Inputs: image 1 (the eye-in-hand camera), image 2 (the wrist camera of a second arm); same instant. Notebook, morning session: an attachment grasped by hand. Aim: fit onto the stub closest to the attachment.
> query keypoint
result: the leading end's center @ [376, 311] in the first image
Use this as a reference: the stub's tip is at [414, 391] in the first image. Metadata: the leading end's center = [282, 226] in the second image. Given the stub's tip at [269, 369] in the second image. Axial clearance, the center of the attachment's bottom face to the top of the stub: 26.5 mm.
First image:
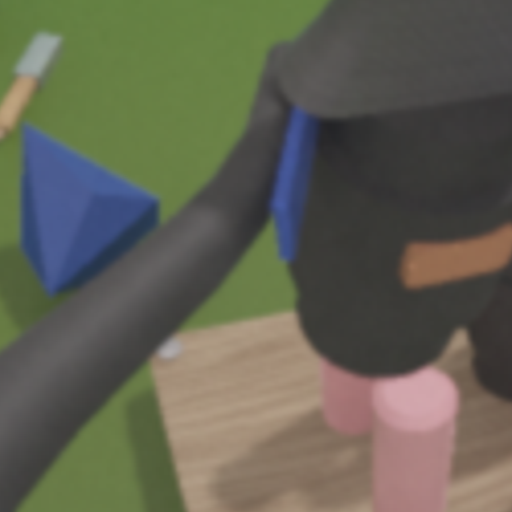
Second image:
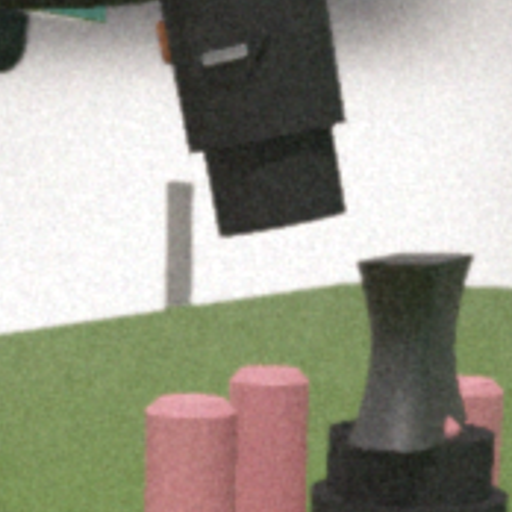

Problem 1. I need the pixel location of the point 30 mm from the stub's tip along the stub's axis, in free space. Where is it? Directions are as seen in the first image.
[420, 284]
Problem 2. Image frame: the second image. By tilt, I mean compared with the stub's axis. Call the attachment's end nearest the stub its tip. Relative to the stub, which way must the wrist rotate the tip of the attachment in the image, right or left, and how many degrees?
Left, 12 degrees
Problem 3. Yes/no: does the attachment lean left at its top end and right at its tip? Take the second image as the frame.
yes
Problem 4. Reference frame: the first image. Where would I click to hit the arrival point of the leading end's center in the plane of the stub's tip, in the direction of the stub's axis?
[376, 403]
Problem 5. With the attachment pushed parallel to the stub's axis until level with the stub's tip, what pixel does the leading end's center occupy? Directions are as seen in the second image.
[279, 365]
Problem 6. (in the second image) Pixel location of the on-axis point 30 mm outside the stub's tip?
[273, 207]
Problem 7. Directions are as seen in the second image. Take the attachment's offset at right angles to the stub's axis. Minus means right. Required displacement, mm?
1.7 mm
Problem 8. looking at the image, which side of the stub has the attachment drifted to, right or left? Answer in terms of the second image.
right
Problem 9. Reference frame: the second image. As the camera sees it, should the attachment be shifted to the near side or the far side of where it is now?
the near side
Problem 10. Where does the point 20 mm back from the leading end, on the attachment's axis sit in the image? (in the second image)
[263, 119]
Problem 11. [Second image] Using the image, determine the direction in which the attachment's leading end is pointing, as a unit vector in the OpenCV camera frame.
[0.20, 0.96, 0.18]
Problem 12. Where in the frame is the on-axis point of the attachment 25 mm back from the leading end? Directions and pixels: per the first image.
[401, 220]
